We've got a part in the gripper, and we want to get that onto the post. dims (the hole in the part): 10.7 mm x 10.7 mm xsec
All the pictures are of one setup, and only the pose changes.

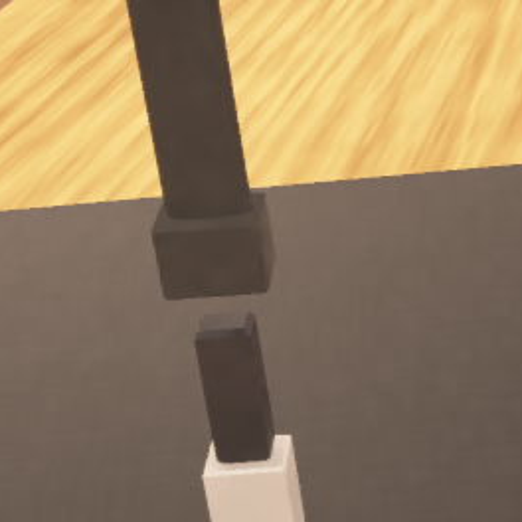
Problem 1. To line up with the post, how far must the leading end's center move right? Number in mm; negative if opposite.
-1
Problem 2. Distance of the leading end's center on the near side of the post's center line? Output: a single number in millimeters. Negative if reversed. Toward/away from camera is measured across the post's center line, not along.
5
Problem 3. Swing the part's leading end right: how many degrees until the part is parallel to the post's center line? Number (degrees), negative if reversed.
0.0
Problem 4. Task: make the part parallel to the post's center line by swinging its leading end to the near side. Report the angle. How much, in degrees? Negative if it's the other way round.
0.0
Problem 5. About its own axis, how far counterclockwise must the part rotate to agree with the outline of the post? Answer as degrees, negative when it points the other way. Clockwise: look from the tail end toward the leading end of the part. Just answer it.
0.0
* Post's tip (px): (223, 321)
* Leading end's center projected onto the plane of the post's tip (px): (230, 330)

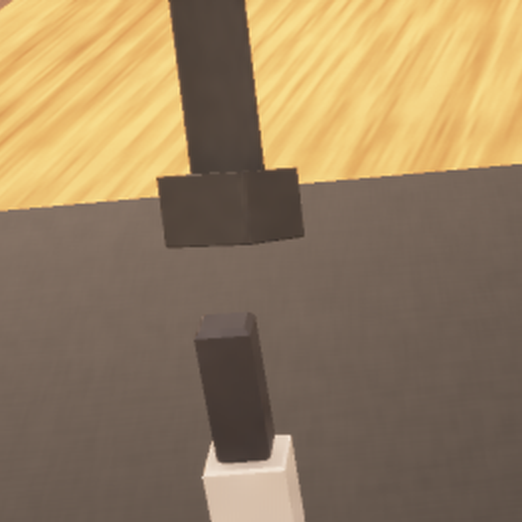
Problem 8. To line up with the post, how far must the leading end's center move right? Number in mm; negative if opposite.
-4
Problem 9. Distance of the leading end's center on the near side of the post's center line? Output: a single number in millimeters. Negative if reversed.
3
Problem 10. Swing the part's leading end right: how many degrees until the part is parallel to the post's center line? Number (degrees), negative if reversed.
2.8
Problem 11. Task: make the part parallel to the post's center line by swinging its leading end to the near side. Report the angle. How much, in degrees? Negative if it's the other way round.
-15.9
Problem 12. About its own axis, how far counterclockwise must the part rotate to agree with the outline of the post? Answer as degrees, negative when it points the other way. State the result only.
27.0
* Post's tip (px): (223, 321)
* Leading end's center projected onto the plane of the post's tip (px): (249, 324)

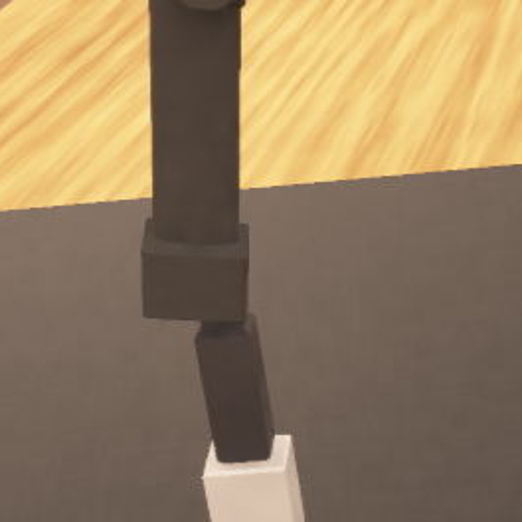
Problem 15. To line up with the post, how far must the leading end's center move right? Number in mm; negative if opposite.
4
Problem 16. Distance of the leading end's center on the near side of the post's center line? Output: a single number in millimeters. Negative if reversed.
-1
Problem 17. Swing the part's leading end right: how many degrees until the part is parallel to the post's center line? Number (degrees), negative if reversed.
9.5
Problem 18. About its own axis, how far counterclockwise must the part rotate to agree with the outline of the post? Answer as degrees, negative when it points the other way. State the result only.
-4.5
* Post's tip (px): (223, 321)
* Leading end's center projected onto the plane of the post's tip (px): (200, 322)

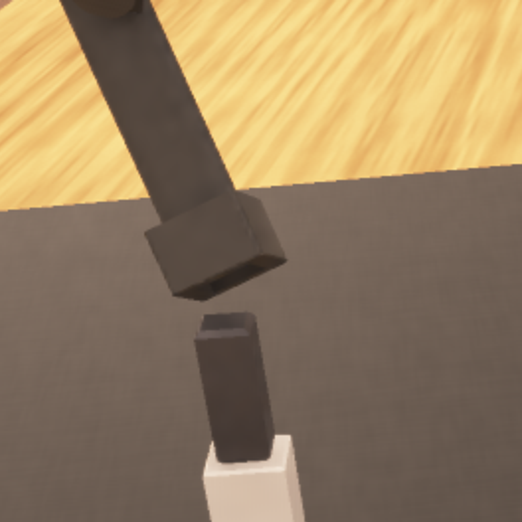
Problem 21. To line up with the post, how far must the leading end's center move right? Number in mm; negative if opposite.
-3
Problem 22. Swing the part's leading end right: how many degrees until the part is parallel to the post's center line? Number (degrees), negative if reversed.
-14.9
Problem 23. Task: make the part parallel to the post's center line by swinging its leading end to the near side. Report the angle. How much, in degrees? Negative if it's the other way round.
-29.9
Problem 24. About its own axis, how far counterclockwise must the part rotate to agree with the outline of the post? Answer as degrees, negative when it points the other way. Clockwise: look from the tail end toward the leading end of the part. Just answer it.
3.4
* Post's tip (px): (223, 321)
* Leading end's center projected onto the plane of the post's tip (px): (238, 320)

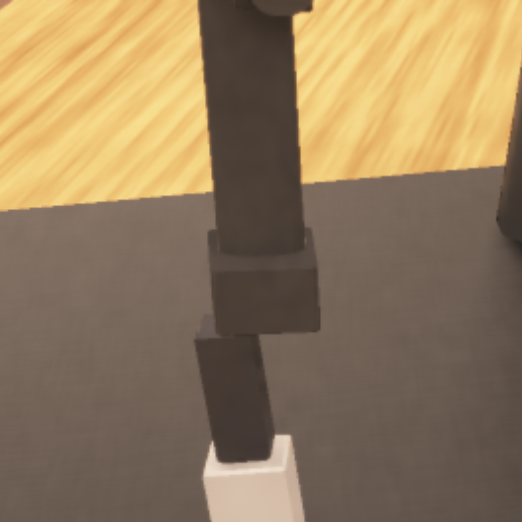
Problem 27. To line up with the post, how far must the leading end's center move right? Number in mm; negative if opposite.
-8
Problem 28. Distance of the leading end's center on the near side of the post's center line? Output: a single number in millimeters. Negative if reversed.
9
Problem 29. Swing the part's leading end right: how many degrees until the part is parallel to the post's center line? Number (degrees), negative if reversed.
4.9
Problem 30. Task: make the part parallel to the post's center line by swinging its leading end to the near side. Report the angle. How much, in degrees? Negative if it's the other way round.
4.3
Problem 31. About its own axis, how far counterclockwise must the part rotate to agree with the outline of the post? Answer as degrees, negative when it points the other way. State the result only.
-7.2
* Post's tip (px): (223, 321)
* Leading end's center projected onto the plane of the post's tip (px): (269, 334)

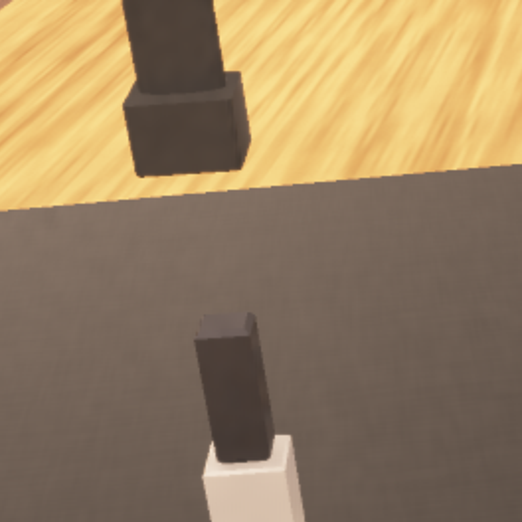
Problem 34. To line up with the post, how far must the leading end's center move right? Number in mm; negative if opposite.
0
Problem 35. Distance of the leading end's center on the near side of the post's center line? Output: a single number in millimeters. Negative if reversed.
0
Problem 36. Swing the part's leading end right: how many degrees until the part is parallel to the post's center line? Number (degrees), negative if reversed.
0.0
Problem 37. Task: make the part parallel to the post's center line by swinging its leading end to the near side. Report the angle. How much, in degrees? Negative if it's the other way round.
0.0
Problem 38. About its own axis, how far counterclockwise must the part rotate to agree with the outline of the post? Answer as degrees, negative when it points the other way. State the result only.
0.0
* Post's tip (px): (223, 321)
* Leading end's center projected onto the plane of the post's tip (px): (223, 321)
